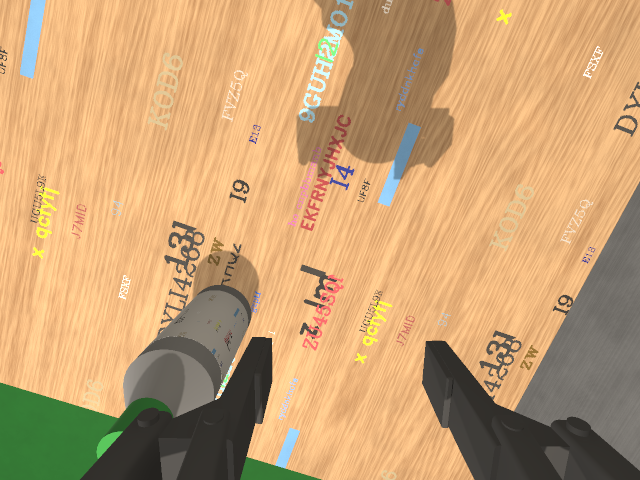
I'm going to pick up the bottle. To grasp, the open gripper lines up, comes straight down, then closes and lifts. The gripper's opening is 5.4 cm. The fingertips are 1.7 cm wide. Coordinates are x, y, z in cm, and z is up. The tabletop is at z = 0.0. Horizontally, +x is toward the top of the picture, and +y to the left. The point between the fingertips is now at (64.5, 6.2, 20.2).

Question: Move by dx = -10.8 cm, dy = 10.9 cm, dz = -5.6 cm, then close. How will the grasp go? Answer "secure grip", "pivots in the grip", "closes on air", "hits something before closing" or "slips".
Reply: closes on air

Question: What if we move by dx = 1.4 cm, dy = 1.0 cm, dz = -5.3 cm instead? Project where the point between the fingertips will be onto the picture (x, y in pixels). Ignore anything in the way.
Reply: (320, 276)

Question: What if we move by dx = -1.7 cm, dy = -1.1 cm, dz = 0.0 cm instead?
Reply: (377, 402)

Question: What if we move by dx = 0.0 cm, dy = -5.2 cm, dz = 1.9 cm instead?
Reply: (522, 395)

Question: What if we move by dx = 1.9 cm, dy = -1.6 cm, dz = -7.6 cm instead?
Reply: (368, 255)

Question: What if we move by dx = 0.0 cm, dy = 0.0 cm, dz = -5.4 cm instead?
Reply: (340, 301)

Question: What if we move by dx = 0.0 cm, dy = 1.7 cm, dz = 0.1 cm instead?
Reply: (301, 362)

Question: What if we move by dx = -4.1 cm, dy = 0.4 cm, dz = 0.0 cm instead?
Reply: (334, 457)

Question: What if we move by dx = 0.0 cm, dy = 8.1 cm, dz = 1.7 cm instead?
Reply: (91, 389)
